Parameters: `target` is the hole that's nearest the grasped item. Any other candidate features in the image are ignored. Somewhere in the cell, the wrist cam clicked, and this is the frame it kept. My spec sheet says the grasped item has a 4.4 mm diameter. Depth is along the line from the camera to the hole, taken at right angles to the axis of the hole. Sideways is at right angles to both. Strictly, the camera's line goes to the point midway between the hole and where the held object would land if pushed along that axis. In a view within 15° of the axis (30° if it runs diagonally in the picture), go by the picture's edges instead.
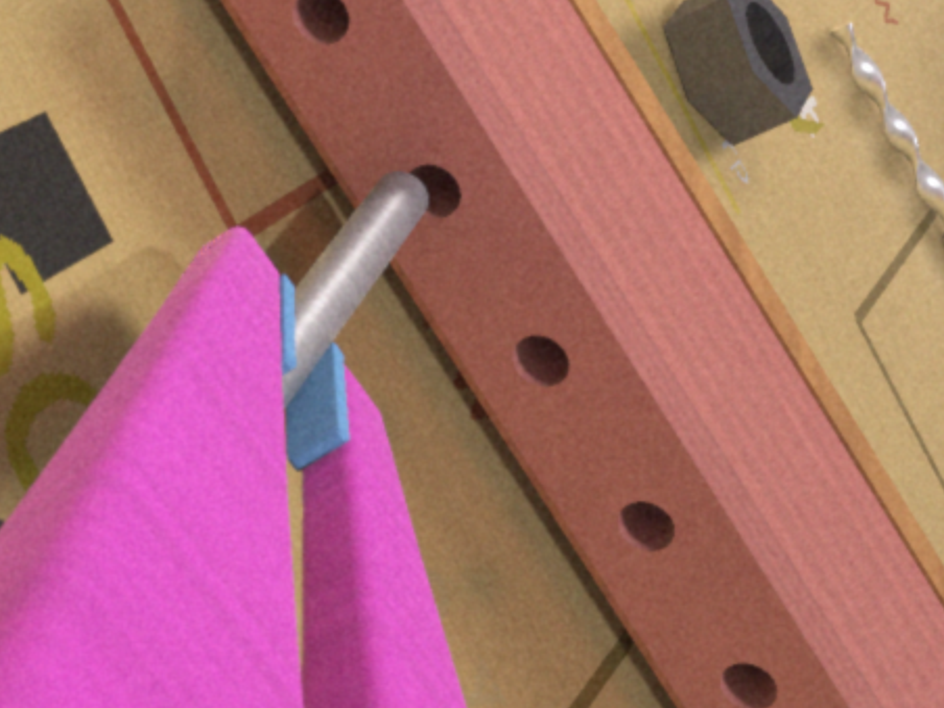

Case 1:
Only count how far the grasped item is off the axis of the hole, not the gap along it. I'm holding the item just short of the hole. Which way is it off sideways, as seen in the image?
Left.

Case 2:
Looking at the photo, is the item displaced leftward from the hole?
Yes
